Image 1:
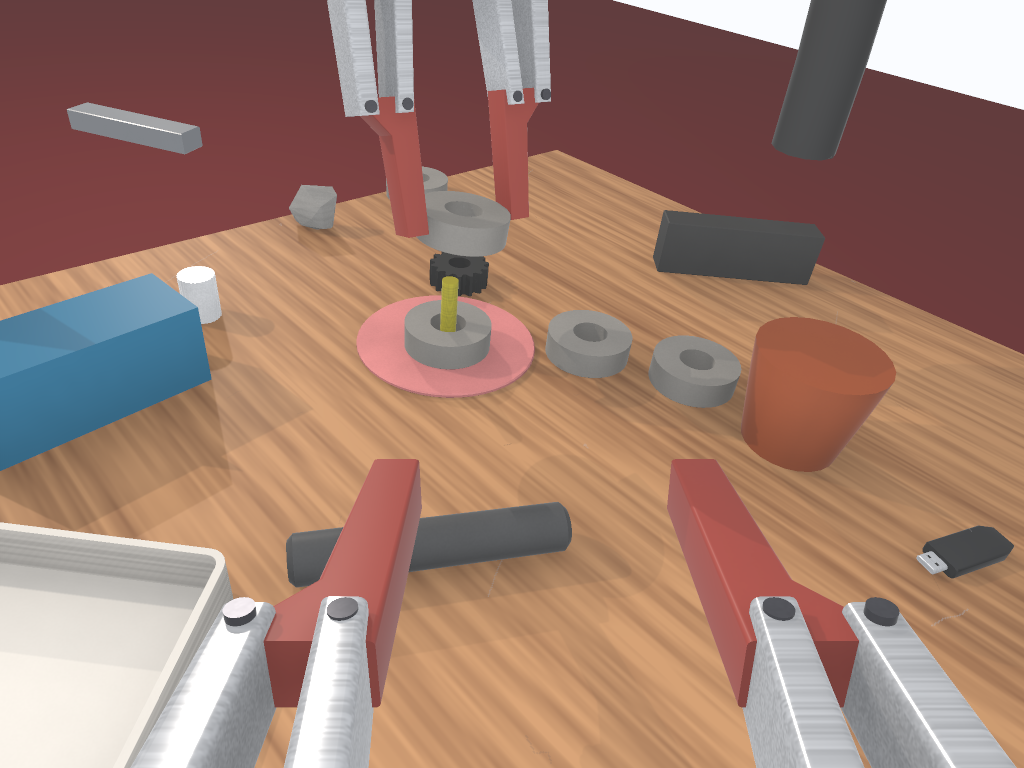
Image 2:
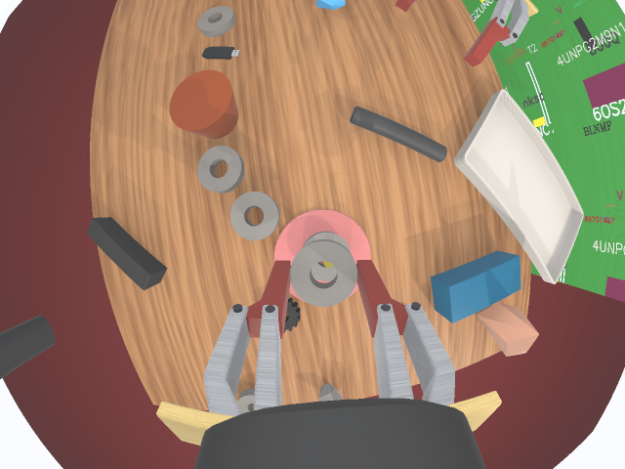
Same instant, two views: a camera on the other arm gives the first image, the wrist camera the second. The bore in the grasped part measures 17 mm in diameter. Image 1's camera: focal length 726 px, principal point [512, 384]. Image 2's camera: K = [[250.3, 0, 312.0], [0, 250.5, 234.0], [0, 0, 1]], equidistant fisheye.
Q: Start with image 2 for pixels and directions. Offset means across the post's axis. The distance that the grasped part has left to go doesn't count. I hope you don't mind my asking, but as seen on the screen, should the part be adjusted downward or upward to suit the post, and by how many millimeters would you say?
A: Upward, 1 mm
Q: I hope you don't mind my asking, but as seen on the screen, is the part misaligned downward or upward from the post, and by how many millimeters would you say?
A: Downward, 1 mm
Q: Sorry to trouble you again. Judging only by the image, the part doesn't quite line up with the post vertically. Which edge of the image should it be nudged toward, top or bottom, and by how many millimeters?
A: Top, 1 mm
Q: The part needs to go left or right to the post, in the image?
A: Right
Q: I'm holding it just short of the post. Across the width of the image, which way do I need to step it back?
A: To the right.
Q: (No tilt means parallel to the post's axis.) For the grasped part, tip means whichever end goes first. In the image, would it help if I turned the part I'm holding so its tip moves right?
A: No
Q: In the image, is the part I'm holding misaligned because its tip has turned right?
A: Yes
